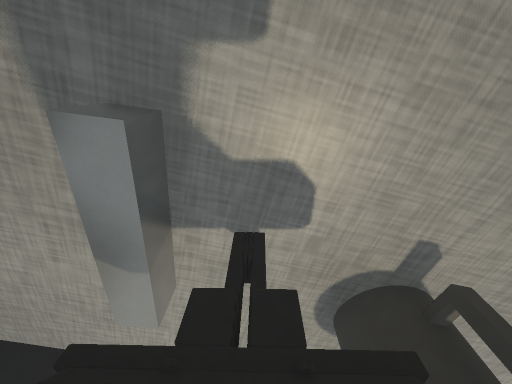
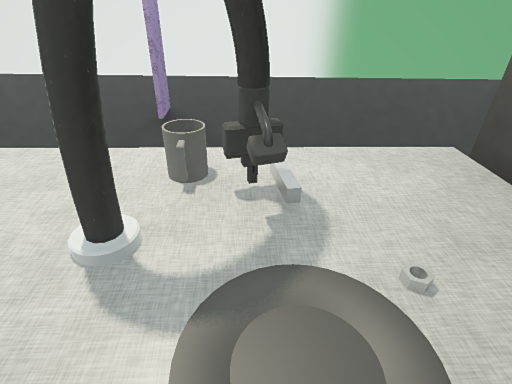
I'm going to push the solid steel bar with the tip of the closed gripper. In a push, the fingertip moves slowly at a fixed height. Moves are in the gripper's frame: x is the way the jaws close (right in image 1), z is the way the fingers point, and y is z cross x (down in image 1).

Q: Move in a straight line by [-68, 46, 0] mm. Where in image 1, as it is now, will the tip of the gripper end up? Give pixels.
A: [148, 295]

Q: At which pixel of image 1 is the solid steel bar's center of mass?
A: [135, 232]

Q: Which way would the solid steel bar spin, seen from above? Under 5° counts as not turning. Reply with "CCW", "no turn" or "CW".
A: CW

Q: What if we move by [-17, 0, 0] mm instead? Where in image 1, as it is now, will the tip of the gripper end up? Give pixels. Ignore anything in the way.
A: [218, 242]
